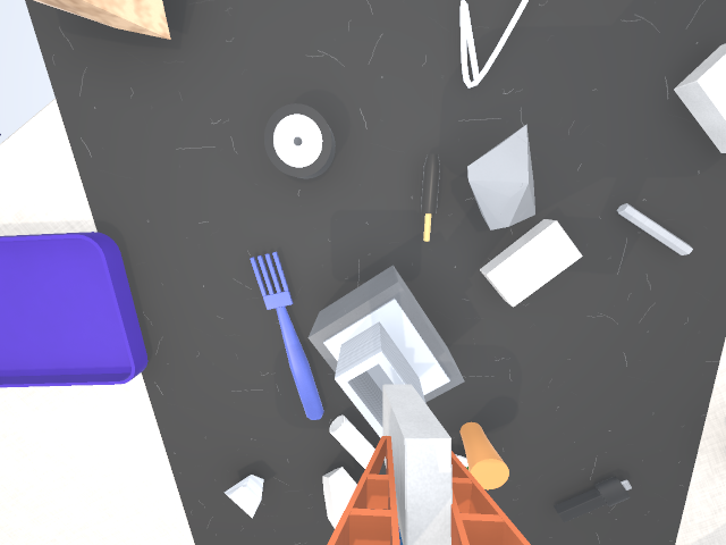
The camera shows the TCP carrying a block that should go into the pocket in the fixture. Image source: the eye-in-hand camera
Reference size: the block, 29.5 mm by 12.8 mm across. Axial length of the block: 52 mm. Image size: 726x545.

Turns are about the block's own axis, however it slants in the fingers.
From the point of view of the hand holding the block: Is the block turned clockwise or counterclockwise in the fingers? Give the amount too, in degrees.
counterclockwise, 1 degree
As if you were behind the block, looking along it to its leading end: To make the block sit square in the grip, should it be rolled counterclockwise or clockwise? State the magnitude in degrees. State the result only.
clockwise, 1 degree
